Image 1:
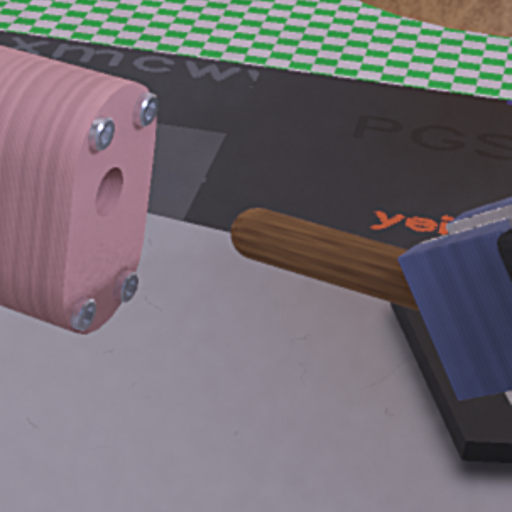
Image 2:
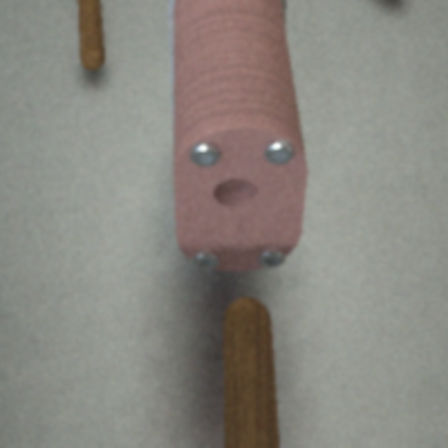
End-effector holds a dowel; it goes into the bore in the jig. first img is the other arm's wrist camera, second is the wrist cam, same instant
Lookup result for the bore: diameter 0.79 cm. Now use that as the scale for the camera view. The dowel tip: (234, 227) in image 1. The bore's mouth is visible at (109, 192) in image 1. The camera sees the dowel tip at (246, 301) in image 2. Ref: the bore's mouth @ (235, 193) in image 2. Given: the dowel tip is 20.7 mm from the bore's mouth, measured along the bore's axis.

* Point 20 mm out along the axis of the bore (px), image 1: (228, 229)
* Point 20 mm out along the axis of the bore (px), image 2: (242, 298)
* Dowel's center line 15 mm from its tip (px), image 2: (250, 398)
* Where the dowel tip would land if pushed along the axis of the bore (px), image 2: (238, 191)
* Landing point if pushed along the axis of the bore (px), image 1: (111, 189)
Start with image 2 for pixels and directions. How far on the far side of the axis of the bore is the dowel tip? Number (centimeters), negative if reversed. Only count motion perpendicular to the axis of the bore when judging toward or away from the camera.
-0.03
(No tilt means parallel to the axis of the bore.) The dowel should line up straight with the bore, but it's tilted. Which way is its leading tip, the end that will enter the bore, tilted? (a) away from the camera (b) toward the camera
a
